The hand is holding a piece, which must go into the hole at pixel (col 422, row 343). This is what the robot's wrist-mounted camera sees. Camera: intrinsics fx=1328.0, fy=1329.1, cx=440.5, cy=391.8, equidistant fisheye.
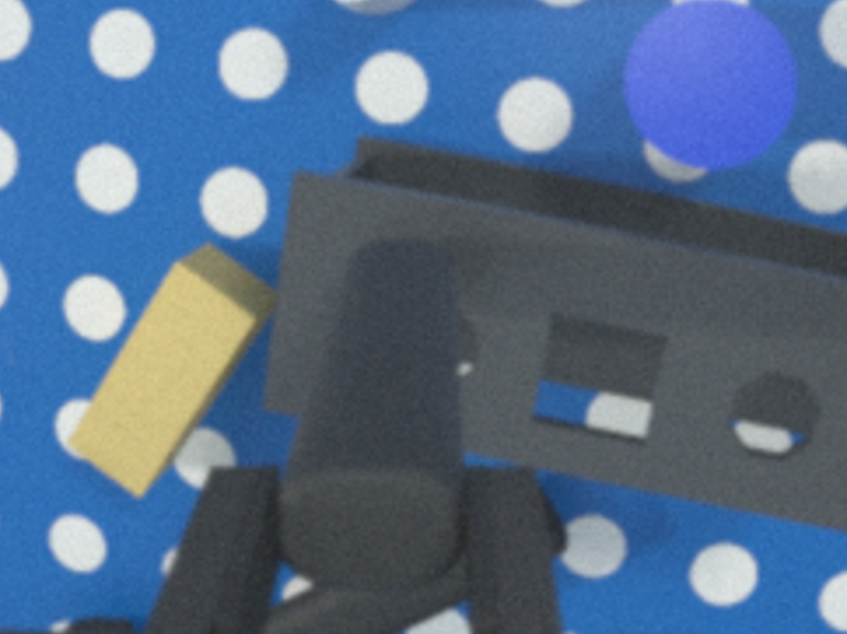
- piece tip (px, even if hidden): [398, 277]
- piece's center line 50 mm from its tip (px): [389, 359]
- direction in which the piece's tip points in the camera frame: [0.00, -0.33, 0.94]
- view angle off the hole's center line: 19°
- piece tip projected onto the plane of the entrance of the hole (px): [403, 272]

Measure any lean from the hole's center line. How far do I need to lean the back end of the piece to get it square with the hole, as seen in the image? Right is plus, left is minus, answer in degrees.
-10°

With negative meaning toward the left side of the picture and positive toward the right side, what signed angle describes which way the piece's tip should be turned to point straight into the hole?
+10°

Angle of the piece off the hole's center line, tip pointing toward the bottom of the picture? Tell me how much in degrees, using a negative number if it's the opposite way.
-1

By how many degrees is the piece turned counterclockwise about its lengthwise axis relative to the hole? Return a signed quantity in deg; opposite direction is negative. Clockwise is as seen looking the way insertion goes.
+9

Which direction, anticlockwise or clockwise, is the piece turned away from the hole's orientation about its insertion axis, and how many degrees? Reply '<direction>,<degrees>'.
anticlockwise,9

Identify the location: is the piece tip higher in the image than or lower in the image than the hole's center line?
higher

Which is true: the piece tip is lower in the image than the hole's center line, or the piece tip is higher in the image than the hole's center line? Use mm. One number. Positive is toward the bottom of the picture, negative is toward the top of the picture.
-13.8
